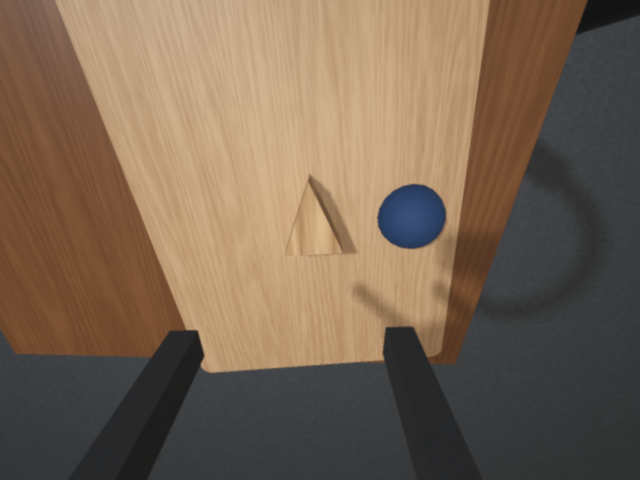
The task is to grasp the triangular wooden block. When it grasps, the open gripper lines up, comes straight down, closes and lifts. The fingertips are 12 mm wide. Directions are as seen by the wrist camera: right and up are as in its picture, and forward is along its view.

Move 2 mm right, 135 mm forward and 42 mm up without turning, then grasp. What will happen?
It's held firmly, and lifts cleanly.
